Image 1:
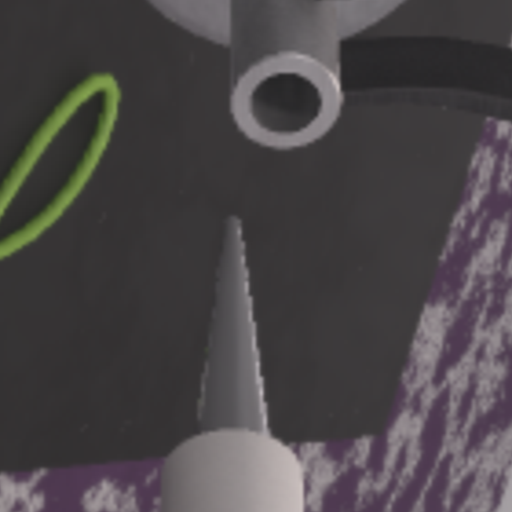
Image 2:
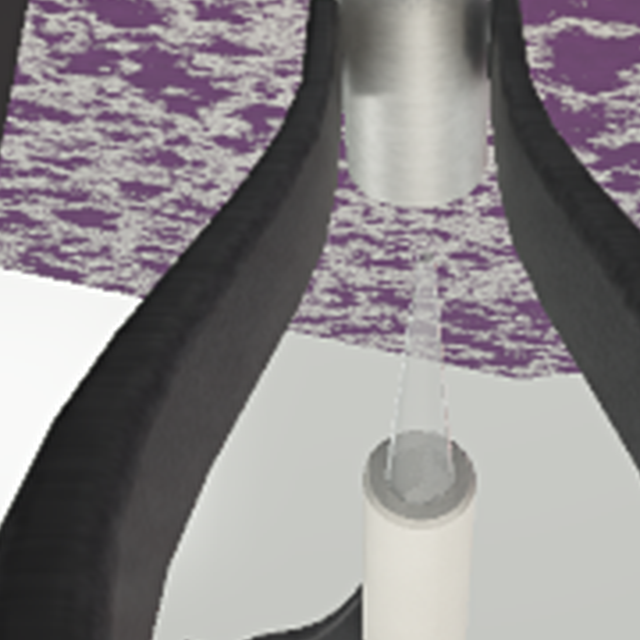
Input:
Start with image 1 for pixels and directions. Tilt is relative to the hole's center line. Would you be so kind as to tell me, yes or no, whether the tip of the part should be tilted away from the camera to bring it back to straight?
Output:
No

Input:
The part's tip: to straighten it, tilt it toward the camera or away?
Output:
Toward, by 2°.

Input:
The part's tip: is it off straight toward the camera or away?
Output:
Away, by 2°.

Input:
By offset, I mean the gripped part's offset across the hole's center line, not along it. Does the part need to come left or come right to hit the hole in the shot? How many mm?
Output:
Right, 8.5 mm

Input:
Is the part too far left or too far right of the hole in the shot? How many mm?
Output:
Left, 8.5 mm

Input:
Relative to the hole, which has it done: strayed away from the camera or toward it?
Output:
away

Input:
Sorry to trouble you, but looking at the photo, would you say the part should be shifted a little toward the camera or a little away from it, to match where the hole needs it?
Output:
toward

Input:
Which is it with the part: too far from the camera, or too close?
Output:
Too far from the camera, 0.9 mm.
